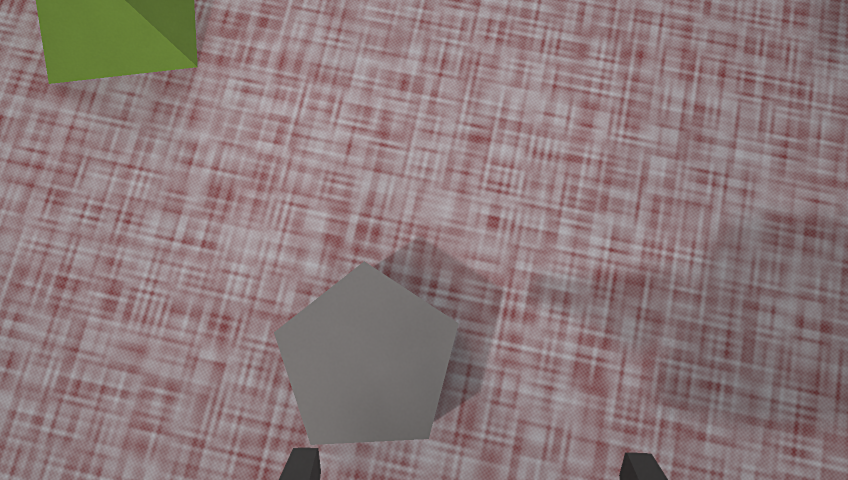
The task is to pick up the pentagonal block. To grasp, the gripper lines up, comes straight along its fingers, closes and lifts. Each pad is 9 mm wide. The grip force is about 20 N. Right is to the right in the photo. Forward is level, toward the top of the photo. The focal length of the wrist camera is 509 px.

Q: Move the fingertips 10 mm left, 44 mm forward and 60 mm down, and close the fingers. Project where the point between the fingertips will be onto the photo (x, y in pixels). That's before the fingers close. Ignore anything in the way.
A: [424, 281]

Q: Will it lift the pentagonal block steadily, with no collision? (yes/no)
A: no

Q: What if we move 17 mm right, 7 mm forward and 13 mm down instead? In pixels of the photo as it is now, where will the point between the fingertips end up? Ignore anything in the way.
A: [535, 417]

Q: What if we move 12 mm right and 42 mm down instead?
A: [497, 423]
